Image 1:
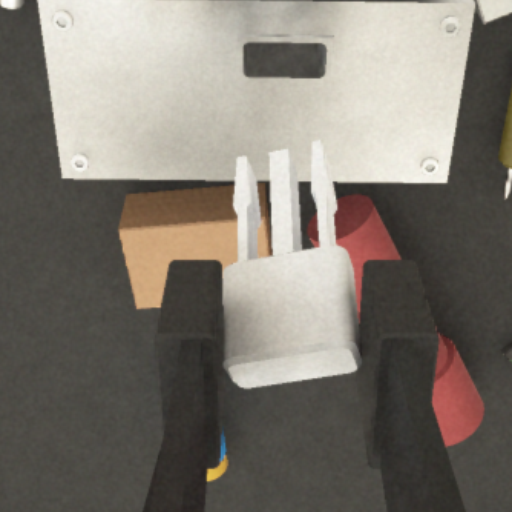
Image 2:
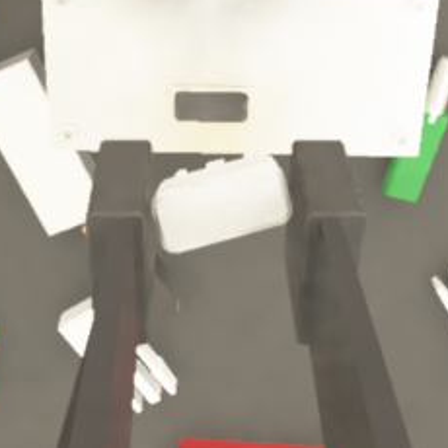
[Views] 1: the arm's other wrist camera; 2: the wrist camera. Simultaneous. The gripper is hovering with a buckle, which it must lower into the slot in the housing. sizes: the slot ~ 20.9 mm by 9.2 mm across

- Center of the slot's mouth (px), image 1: (284, 60)
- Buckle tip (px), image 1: (283, 161)
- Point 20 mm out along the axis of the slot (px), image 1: (286, 94)
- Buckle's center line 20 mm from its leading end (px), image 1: (287, 239)
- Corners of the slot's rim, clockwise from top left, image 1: (242, 41), (327, 43), (325, 78), (242, 77)
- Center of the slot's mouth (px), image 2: (211, 107)
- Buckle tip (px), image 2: (219, 177)
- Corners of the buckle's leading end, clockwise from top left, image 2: (177, 171), (252, 150), (261, 184), (186, 204)
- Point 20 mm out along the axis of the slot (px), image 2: (212, 134)
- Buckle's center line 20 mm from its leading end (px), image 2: (220, 188)
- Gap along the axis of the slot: 49.2 mm
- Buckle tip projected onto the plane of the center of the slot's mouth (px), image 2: (215, 102)
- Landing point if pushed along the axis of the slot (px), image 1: (279, 65)
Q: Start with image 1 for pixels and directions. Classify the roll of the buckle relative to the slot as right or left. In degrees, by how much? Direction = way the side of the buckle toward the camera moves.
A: 17 degrees left
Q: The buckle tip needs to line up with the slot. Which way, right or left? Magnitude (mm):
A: 1.4 mm right
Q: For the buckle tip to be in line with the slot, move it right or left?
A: Right
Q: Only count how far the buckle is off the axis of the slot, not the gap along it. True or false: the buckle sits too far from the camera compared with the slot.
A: True
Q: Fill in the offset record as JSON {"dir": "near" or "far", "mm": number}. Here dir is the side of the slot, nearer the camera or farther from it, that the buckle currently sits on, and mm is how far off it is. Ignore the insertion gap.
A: {"dir": "far", "mm": 1.3}
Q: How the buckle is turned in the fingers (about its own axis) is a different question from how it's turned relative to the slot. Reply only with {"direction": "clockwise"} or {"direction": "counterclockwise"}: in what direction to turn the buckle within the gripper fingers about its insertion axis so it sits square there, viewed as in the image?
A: {"direction": "clockwise"}
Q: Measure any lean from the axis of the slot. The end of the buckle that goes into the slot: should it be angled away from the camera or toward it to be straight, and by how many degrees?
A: Away from the camera, 19°
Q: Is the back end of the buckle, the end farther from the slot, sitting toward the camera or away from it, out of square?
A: Away from it
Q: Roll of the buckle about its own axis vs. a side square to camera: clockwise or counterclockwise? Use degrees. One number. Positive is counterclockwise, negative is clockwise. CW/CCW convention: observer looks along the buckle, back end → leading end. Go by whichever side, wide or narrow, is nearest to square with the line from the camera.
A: 13
